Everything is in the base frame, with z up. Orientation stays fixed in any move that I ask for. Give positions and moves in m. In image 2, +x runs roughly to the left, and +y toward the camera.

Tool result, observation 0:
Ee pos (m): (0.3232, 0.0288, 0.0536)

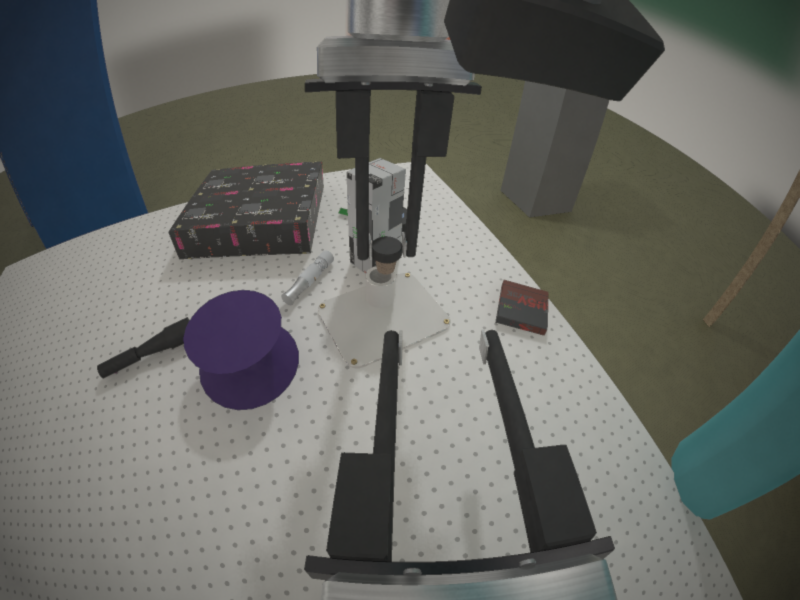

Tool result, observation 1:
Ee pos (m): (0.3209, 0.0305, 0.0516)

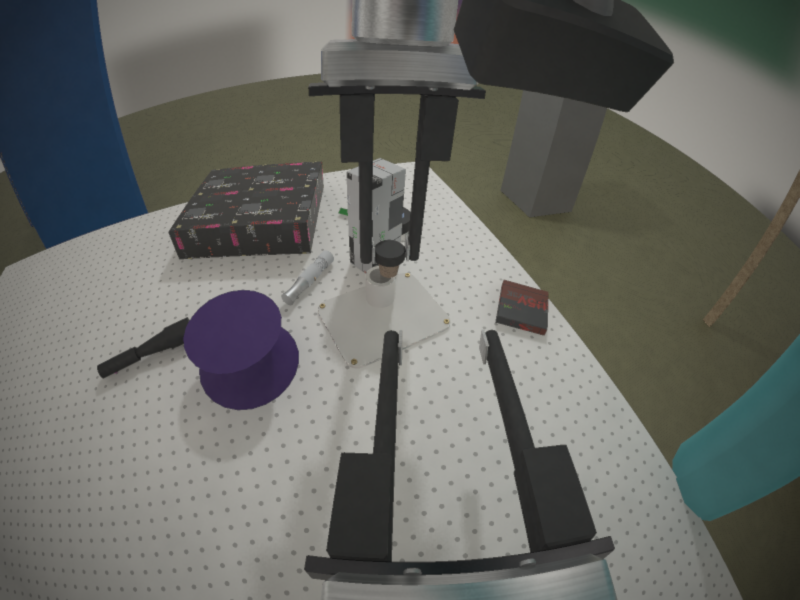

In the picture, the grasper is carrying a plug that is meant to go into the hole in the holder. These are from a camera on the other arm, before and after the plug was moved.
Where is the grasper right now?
(0.3209, 0.0305, 0.0516)
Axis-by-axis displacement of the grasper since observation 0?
(-0.0023, 0.0017, -0.0020)
